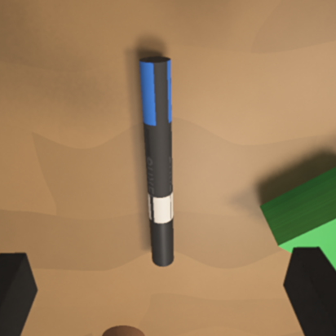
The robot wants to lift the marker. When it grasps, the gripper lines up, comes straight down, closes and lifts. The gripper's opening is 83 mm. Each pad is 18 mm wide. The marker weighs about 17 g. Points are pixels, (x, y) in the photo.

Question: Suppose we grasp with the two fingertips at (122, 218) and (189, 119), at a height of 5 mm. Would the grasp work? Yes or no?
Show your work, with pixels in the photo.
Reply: Way in: clear.
The fingers overlap it by 11 mm from their tips.
Width at the pads: 30 mm
Once gripped, the pads press on it head-on.
Weight: about 17 g
Center of mass: (159, 177), 8 mm horizontally from the middle of where it's gripped
The pads can hold that.
Answer: Yes
